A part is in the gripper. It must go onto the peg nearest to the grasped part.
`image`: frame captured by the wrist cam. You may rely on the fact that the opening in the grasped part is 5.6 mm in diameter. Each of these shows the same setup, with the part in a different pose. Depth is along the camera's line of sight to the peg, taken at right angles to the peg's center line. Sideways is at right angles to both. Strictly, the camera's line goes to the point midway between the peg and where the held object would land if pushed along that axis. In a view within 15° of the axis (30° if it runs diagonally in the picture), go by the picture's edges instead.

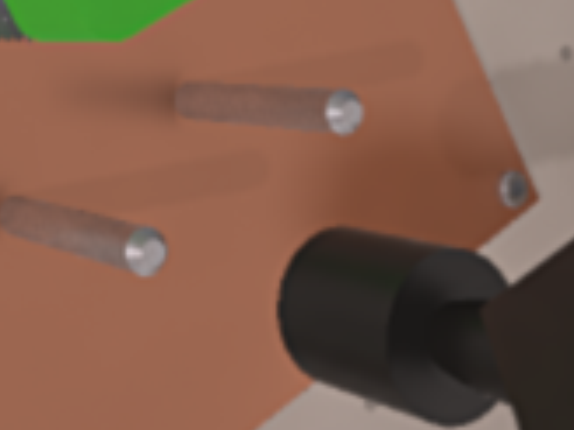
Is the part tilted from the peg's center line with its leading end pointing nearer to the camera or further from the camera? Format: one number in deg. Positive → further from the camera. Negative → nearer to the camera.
0

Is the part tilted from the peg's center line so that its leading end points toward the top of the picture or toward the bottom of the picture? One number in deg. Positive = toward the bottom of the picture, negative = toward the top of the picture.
0
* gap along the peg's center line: 28.1 mm

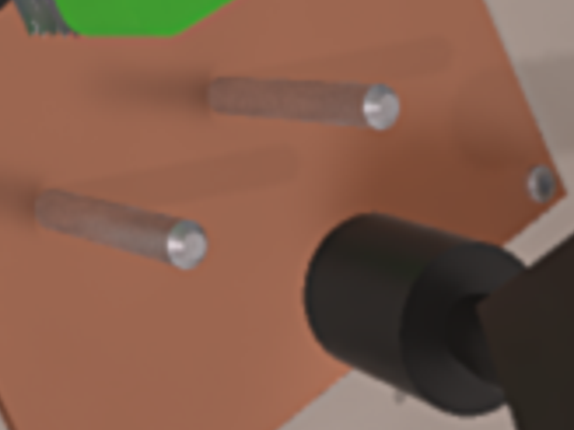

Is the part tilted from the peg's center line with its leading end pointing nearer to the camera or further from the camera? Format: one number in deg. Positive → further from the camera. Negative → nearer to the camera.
5

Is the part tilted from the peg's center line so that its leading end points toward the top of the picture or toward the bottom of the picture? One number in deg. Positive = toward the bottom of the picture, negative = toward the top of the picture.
-4
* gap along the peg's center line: 27.5 mm

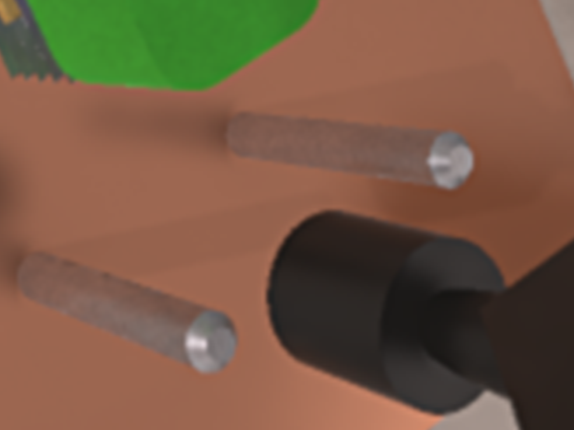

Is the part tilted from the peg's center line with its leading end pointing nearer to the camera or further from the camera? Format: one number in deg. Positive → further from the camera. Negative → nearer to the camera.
-2

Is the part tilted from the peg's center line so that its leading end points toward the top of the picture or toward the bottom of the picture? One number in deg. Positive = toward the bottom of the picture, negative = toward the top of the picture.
-1
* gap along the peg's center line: 2.1 mm

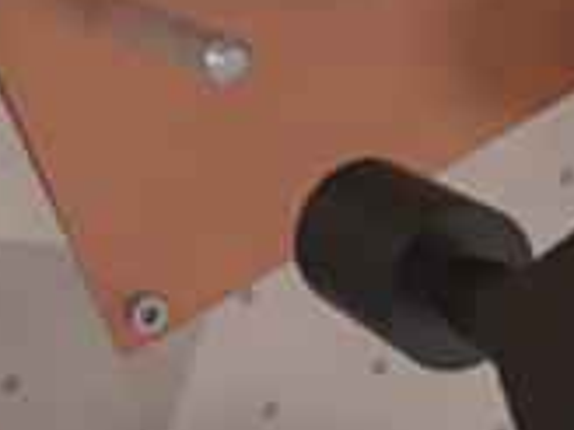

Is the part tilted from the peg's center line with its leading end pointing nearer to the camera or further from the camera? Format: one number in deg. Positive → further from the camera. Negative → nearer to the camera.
-2

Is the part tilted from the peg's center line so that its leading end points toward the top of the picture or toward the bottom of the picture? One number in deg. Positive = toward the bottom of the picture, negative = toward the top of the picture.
-1
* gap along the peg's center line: 28.7 mm
